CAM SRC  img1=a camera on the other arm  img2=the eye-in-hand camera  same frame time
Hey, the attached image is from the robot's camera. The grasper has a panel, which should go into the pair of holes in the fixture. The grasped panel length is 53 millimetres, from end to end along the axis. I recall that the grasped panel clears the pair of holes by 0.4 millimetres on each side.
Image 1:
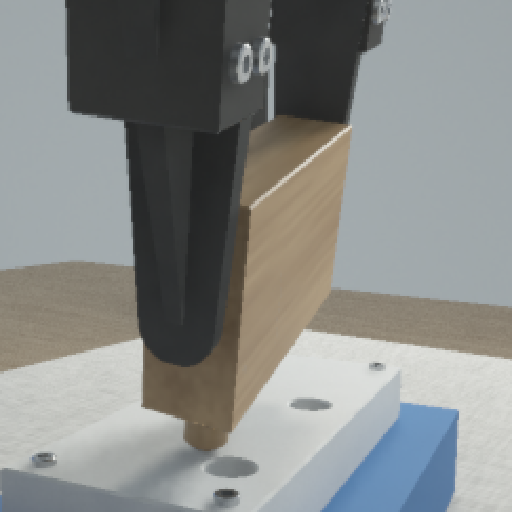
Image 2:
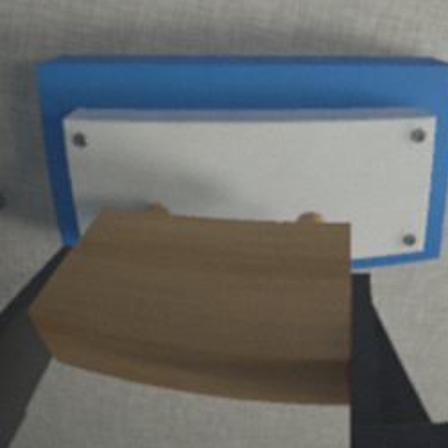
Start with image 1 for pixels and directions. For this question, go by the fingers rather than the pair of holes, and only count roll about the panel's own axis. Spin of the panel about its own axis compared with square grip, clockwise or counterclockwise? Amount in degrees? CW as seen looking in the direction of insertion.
0 deg
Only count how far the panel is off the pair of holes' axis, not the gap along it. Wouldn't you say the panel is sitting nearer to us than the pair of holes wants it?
No
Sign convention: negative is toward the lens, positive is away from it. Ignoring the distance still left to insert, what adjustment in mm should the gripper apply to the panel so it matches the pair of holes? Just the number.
-10.0
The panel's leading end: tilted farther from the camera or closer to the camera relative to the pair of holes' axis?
Farther
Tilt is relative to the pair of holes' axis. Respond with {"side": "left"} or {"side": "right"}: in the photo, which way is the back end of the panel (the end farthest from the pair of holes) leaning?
{"side": "right"}
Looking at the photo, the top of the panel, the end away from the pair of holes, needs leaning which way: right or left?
left
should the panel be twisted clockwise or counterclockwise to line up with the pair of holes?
clockwise
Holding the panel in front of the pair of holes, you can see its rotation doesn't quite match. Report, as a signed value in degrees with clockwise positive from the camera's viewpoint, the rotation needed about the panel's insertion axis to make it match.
+3 degrees
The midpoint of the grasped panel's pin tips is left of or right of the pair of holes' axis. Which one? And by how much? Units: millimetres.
Left, 6.4 mm
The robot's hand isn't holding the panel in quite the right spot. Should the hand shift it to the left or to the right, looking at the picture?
It should shift it to the right.
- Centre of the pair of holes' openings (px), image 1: (274, 431)
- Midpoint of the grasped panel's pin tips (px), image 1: (245, 385)
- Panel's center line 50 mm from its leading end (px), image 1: (266, 164)
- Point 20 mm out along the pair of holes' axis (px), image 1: (277, 337)
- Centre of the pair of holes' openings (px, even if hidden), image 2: (211, 237)
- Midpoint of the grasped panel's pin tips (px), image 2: (231, 219)
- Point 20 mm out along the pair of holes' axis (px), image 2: (208, 273)
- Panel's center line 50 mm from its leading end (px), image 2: (181, 361)
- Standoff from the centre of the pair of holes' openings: 6.9 mm
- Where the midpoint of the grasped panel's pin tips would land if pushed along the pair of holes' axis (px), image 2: (231, 209)
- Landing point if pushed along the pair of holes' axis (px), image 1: (245, 416)
